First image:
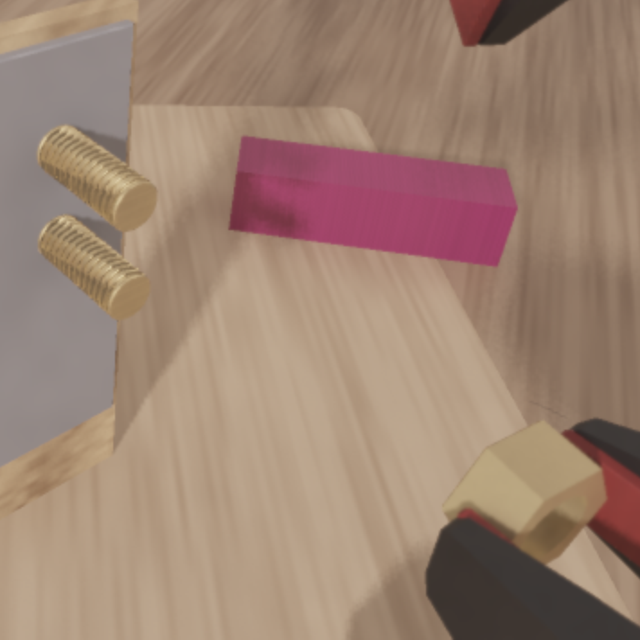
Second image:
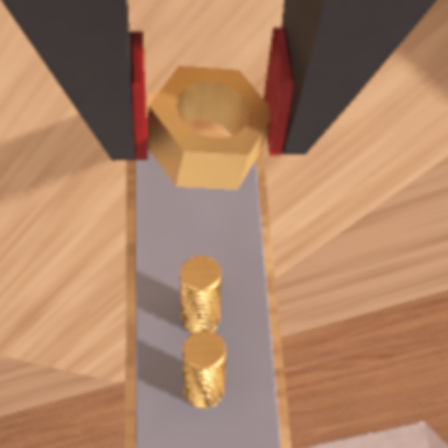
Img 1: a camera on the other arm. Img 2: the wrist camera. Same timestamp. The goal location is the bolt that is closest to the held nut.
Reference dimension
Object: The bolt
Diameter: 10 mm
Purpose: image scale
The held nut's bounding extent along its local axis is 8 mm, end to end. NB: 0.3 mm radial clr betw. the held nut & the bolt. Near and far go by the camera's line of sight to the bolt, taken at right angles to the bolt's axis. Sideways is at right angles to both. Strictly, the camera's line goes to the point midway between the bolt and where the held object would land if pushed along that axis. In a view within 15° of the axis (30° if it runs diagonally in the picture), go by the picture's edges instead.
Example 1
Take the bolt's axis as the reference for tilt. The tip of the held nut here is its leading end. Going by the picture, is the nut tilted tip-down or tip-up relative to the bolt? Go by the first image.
tip-up
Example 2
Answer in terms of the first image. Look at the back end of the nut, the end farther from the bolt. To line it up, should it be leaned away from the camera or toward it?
Away
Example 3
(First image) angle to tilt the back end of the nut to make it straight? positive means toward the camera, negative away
-7°
